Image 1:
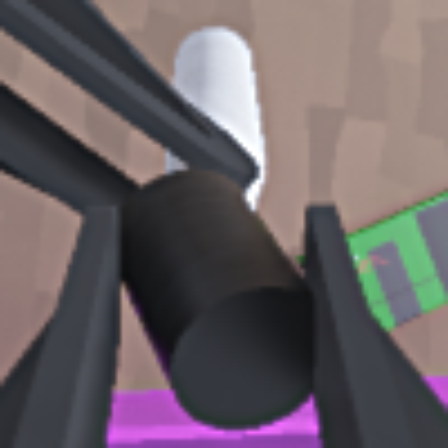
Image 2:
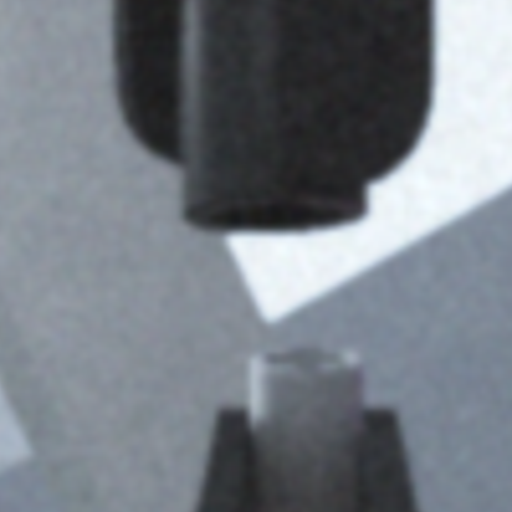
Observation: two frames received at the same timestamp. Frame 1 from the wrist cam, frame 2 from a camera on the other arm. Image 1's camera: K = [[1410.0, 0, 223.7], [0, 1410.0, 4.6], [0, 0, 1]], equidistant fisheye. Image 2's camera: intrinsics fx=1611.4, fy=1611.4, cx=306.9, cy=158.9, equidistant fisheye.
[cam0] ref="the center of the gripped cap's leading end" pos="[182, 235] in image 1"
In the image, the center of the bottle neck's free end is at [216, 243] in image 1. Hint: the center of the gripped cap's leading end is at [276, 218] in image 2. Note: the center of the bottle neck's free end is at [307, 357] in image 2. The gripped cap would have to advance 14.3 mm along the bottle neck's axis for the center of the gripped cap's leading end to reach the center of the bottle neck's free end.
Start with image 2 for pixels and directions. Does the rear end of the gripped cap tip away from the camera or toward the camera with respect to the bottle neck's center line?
away

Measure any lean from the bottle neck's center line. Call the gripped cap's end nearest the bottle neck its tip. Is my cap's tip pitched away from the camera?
No.

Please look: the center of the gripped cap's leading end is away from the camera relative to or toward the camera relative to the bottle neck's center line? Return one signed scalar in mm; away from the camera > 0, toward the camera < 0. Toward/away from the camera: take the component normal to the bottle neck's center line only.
-6.9

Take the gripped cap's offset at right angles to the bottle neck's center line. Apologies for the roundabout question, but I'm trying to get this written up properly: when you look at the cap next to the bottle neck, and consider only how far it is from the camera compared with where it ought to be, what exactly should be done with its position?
Move it farther from the camera

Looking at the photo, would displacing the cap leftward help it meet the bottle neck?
No
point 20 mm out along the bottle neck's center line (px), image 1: [217, 305]
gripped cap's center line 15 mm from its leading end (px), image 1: [220, 303]
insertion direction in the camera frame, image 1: [-0.01, -0.18, 0.98]
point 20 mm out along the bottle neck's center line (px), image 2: [307, 148]
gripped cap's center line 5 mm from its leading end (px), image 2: [275, 164]
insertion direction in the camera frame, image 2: [0.00, 1.00, 0.09]
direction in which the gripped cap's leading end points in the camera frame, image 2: [0.03, 0.97, -0.24]
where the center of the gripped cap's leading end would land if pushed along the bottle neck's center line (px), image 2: [277, 373]
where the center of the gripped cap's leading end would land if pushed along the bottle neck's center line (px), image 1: [183, 196]

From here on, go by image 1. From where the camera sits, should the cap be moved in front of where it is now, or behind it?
behind

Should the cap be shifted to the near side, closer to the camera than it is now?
No
